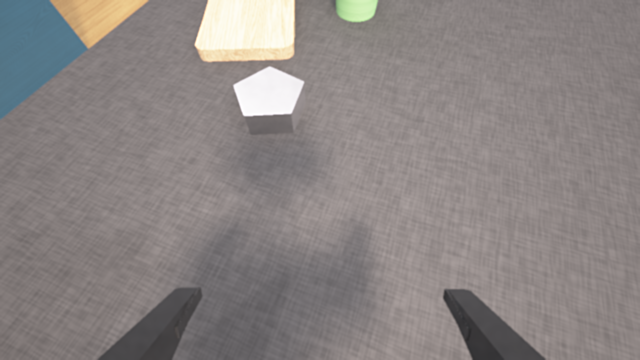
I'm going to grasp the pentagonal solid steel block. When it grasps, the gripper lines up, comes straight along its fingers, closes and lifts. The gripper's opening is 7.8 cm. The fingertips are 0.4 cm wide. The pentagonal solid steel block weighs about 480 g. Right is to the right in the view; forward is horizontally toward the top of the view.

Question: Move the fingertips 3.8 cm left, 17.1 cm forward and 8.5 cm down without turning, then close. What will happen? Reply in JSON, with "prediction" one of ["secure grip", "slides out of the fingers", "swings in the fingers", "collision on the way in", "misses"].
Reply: {"prediction": "secure grip"}

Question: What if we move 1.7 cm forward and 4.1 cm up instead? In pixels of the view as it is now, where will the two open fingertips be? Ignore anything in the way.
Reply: (150, 183) and (494, 184)

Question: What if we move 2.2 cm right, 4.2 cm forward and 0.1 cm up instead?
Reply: (279, 177) and (477, 178)

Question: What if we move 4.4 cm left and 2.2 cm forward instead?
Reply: (92, 227) and (306, 228)

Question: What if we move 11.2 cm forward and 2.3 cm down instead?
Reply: (256, 97) and (387, 97)

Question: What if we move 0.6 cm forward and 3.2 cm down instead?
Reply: (232, 288) and (412, 289)
